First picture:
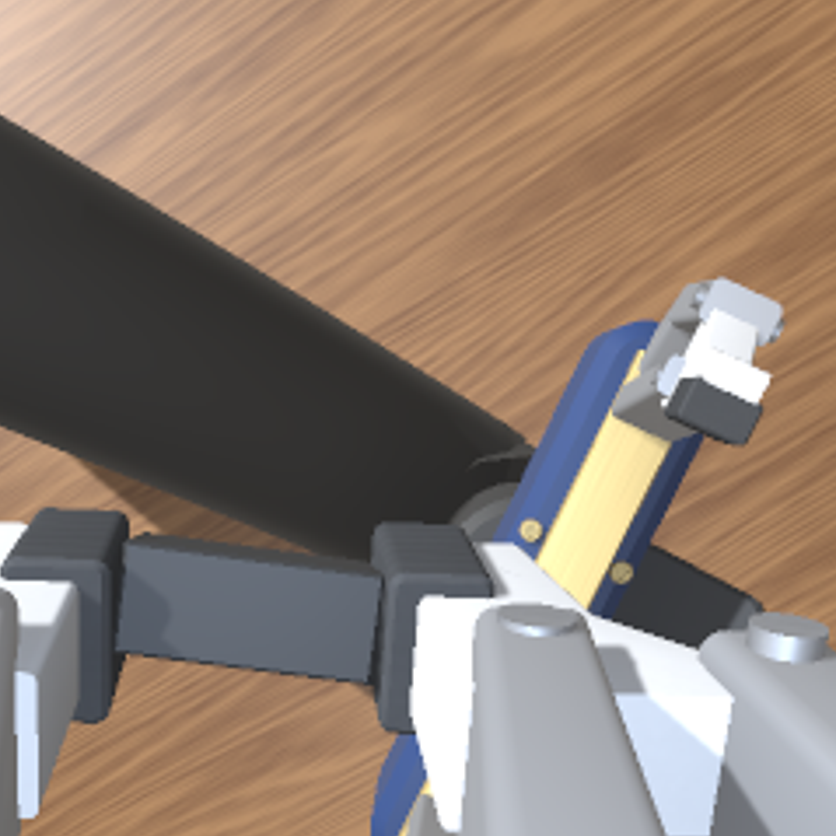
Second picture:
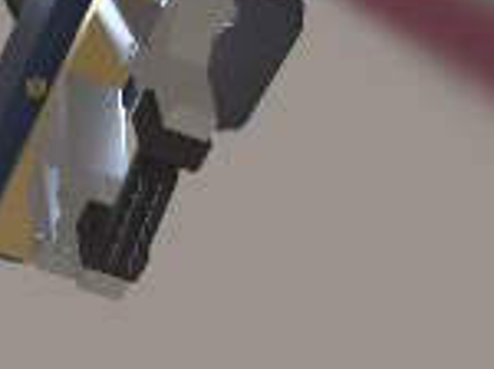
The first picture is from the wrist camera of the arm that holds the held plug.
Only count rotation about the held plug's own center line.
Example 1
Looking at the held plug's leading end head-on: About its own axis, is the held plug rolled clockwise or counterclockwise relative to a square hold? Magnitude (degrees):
Counterclockwise, 5°

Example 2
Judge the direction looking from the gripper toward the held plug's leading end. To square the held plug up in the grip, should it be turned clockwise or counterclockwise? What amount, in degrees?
Counterclockwise, 5°

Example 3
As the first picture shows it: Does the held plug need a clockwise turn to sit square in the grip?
No

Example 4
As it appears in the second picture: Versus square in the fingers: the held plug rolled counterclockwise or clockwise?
Counterclockwise
